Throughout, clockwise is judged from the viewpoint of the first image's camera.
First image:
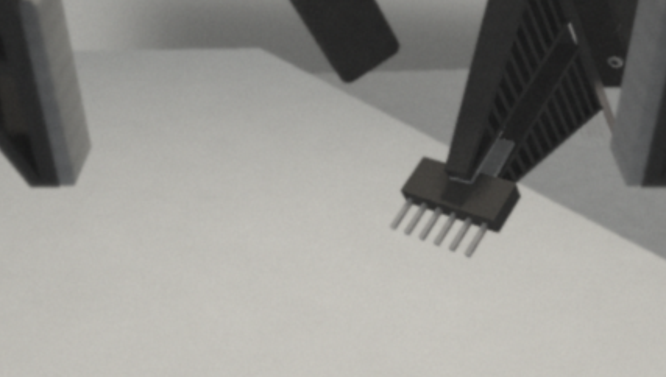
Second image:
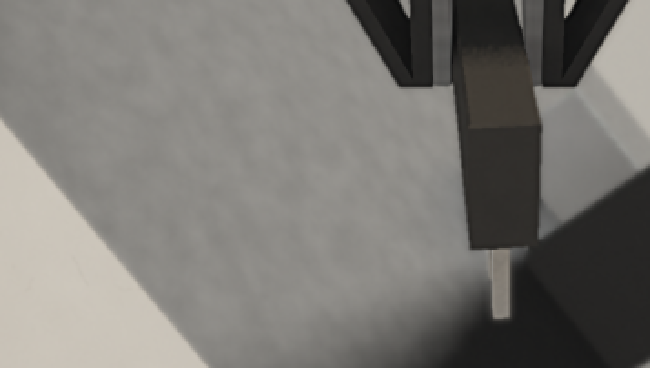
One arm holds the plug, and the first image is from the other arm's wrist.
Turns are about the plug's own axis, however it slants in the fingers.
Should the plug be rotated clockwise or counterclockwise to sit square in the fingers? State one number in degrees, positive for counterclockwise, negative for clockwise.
4.9
